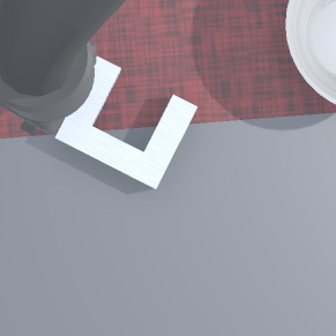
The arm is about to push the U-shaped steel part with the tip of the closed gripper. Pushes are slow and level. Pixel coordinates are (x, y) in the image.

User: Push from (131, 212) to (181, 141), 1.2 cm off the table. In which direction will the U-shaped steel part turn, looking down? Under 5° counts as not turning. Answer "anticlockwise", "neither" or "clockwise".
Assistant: anticlockwise

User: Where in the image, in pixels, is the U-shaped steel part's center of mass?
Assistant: (122, 129)

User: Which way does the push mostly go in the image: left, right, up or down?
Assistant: up
